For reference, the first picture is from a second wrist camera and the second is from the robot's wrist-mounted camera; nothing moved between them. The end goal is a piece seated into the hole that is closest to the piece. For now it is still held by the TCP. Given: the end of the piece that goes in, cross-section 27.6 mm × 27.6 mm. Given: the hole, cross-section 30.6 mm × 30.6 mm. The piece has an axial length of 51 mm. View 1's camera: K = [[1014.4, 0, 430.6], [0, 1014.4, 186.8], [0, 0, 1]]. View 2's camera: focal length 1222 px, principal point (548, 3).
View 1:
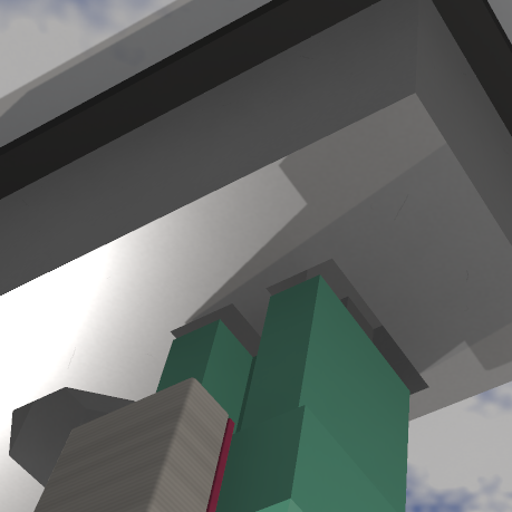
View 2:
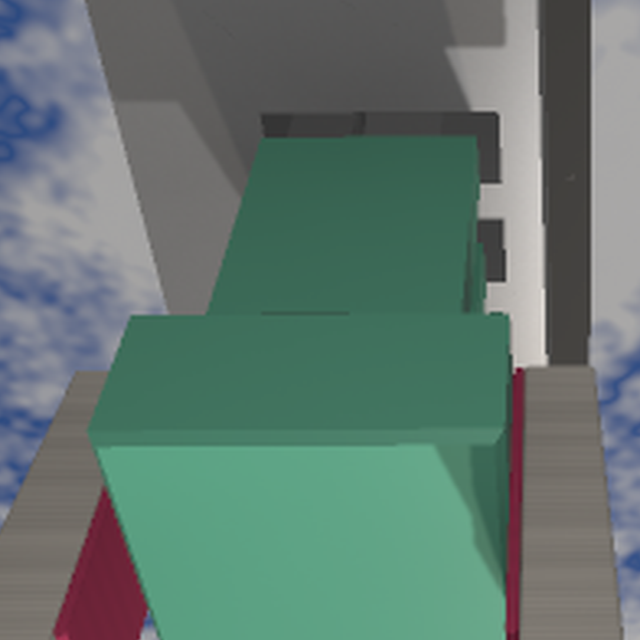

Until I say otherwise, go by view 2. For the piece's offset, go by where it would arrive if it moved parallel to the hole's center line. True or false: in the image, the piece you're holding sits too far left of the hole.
True
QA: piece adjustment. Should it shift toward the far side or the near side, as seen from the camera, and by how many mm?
Near side, 0.8 mm
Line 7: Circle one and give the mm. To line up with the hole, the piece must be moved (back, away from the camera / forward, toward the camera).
Forward, toward the camera, 0.8 mm
